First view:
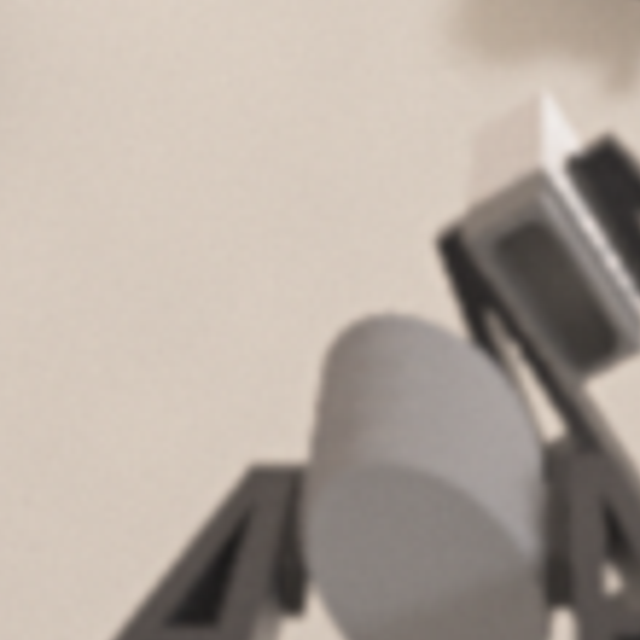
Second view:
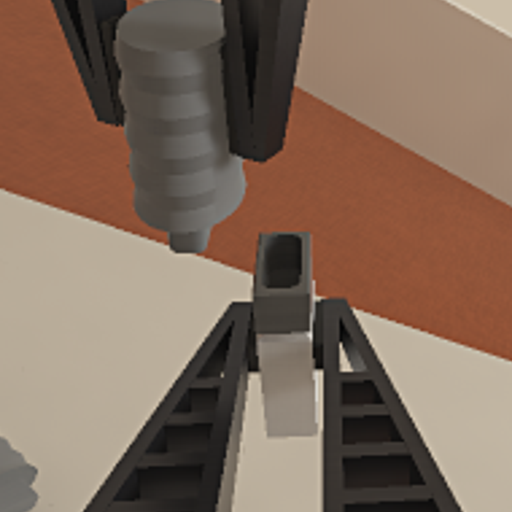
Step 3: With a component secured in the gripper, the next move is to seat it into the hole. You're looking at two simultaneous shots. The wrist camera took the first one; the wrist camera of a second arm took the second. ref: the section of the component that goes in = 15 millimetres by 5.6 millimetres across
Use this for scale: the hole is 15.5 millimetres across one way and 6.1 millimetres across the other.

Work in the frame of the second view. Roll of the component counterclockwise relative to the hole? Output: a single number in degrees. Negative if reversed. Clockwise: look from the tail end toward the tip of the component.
-2

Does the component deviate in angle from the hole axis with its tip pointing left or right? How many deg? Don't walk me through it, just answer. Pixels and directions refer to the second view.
left, 3°

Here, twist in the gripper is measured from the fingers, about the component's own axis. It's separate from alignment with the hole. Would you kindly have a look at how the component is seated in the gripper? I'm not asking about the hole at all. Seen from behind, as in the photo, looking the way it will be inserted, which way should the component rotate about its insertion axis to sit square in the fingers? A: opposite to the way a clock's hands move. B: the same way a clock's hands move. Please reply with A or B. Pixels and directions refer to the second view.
B

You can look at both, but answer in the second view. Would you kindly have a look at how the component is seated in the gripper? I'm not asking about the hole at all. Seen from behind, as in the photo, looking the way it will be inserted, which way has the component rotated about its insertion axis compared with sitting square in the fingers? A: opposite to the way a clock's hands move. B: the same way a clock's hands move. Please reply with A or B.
A

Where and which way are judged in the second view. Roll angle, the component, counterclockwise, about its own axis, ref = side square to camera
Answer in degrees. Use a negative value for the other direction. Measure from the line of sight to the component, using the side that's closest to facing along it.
-11
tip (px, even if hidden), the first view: [432, 402]
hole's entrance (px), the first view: [556, 297]
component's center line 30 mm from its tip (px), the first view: [429, 574]
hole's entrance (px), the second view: [282, 260]
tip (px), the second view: [194, 228]
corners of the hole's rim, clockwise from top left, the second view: [265, 235], [302, 234], [300, 287], [260, 289]
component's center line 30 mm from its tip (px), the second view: [178, 38]
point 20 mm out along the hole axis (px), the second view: [273, 146]
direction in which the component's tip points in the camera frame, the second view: [-0.06, 0.83, 0.56]
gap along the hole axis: 0.67 cm
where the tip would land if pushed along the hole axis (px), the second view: [199, 264]
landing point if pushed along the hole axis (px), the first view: [436, 369]
